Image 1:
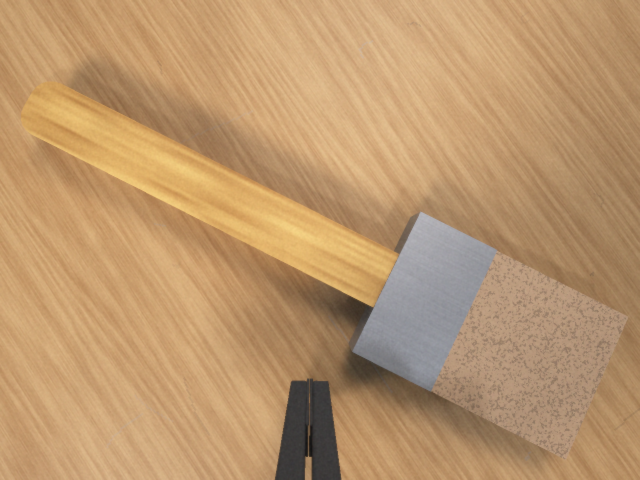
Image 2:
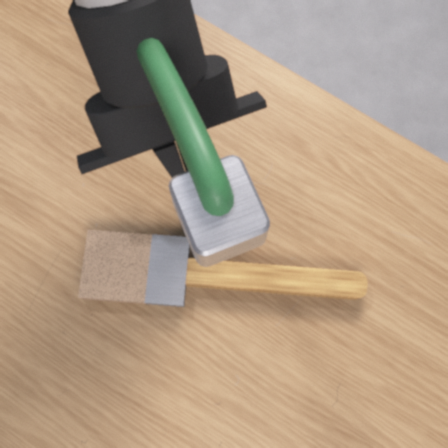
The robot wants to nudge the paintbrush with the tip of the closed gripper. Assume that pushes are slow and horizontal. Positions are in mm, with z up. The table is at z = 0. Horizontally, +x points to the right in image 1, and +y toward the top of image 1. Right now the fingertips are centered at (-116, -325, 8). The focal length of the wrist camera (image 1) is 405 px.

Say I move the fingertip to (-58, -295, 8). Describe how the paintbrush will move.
It slides, and turns counterclockwise by about 20° (seen from above).

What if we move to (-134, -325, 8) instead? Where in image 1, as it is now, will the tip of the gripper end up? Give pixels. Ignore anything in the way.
(250, 396)
